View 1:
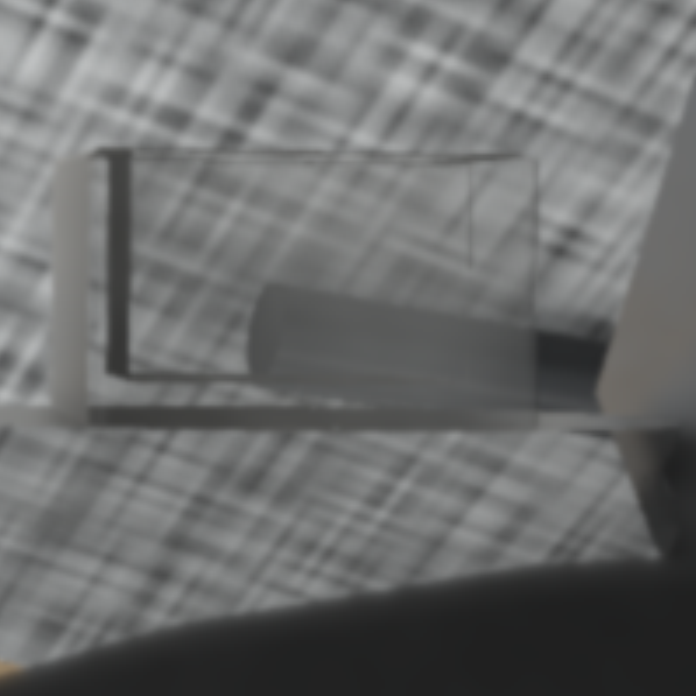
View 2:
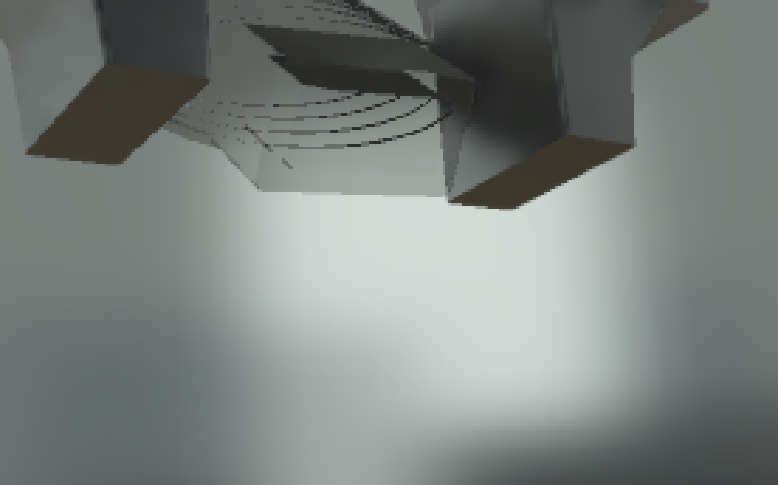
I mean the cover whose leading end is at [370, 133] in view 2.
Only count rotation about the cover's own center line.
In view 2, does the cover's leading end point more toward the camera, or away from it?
Toward
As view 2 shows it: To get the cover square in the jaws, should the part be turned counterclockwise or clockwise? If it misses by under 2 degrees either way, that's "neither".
Clockwise
